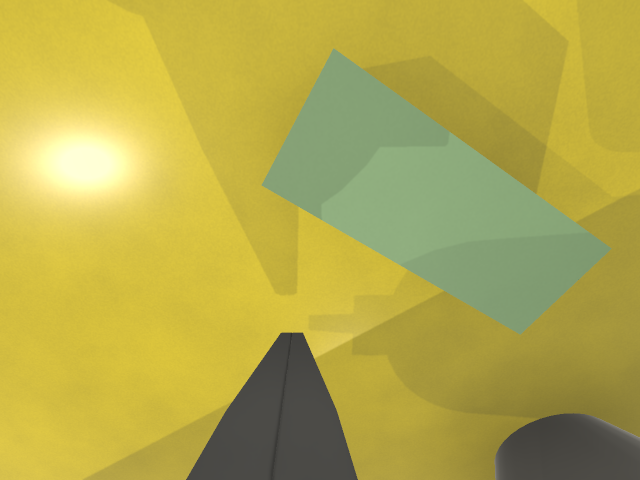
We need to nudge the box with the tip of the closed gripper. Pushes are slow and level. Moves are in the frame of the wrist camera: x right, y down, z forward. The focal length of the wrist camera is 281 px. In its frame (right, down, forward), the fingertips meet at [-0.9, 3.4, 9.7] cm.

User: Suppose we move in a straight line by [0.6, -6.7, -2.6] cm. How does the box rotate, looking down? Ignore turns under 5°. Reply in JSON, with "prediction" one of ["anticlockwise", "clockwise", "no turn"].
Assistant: {"prediction": "clockwise"}

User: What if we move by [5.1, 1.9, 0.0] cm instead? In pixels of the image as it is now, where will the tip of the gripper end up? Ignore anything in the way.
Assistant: [440, 393]
